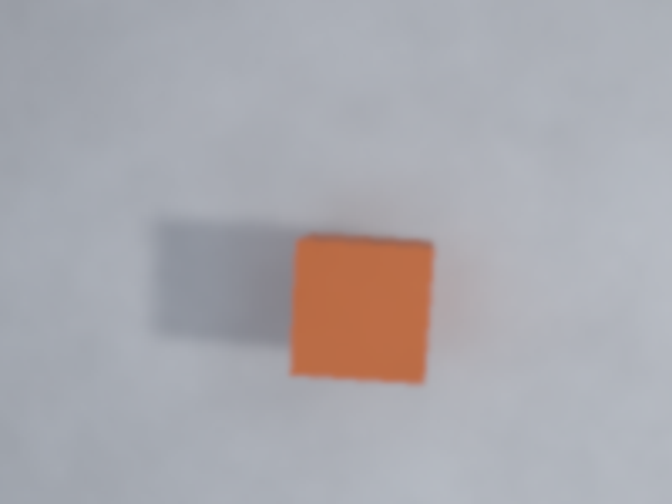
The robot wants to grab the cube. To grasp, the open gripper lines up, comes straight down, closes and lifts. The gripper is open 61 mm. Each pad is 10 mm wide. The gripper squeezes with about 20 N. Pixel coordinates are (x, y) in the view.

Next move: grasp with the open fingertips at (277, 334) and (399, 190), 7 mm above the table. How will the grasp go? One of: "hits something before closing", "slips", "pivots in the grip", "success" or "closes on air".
slips
